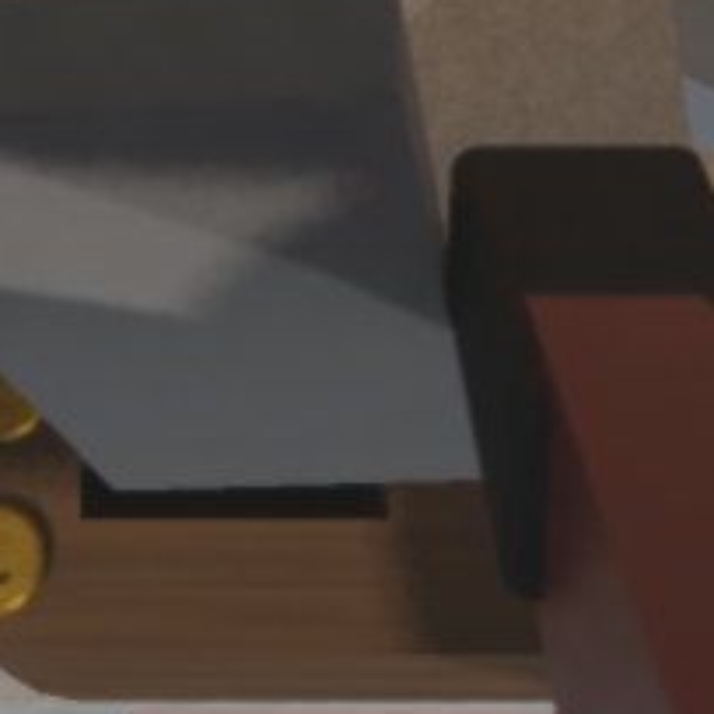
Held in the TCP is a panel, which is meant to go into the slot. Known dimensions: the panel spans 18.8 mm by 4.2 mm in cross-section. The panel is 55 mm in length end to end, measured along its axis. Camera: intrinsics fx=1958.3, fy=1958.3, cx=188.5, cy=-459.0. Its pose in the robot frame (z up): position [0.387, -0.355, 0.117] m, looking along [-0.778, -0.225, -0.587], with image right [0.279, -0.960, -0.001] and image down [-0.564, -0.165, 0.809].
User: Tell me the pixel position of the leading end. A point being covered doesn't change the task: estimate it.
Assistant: [296, 441]
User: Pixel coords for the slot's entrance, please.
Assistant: [234, 474]
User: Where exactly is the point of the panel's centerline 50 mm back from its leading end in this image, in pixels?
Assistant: [109, 103]
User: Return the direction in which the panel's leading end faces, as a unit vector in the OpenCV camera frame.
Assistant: [0.16, 0.58, 0.80]
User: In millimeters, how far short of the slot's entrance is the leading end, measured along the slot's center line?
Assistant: Hard to tell when looking along the axis: about 25 to 41 mm. A look from the side would help.
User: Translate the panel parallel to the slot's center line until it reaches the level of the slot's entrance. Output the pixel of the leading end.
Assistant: [276, 542]
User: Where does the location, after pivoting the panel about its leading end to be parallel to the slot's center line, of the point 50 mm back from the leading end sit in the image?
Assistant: [364, 95]
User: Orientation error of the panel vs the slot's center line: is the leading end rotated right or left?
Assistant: Right
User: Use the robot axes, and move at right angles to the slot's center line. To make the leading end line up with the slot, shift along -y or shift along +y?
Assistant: +y
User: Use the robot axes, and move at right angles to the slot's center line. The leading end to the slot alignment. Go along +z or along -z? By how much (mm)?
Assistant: -z, 4 mm
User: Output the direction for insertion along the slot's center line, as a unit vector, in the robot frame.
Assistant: [-0.96, -0.28, 0.00]
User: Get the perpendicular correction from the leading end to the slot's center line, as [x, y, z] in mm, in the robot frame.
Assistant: [-0.7, 2.5, -4.0]
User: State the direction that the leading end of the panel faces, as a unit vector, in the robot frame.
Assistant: [-0.90, -0.43, 0.00]
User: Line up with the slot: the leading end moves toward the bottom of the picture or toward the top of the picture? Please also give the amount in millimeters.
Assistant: Up, 4 mm
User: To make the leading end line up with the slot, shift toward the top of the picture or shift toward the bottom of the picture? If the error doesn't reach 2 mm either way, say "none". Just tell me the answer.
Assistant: Up
